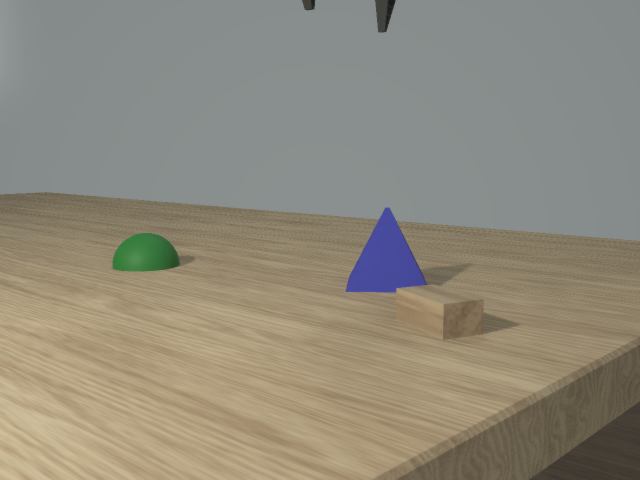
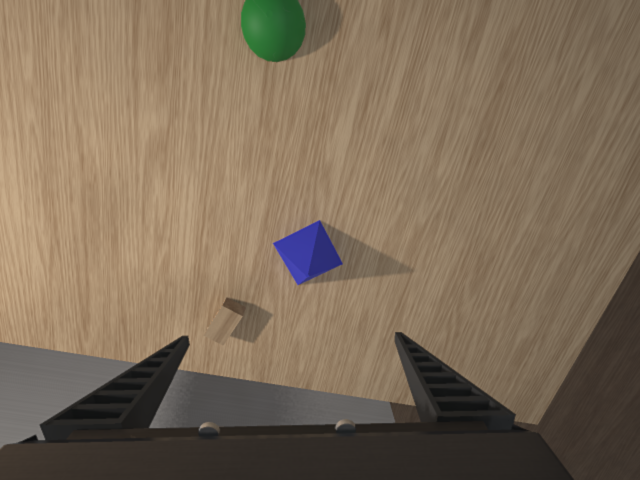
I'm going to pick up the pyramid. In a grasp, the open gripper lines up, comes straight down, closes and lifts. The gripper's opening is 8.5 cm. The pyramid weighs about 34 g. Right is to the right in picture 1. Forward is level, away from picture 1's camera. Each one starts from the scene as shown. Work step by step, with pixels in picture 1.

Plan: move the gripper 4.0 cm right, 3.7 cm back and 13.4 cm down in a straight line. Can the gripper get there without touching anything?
Path of the gripper's tip: (349, 21) to (423, 255)
Height above the table: 15.6 cm to 2.2 cm
Nothing is in the way.
Answer: Yes

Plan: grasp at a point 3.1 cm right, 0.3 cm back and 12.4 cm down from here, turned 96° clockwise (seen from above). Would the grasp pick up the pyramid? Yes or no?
Open fingertips: (343, 227) and (464, 236)
Their height above the table: 3.2 cm
Way in: clear.
The fingers overlap it by 0.4 cm from their tips.
They meet a corner or a slope.
That's too steep for friction to hold.
Answer: No
